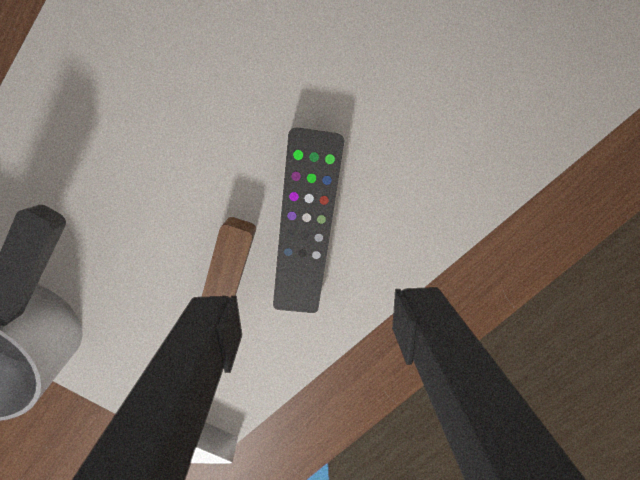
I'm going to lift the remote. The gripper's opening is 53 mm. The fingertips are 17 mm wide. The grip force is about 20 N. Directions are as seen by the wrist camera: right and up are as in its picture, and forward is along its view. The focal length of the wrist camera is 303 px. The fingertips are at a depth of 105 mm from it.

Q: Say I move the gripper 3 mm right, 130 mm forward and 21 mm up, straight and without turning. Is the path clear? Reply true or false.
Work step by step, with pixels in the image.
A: Path of the gripper's tip: (316, 312) to (322, 244)
Height above the table: 164 mm to 35 mm
Nothing is in the way.
Answer: true

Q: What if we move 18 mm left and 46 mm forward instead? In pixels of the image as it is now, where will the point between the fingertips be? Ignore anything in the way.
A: (282, 290)

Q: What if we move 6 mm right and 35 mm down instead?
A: (333, 411)

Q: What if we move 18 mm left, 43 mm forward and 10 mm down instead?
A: (281, 312)

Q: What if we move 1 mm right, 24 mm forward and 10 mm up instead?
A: (320, 275)
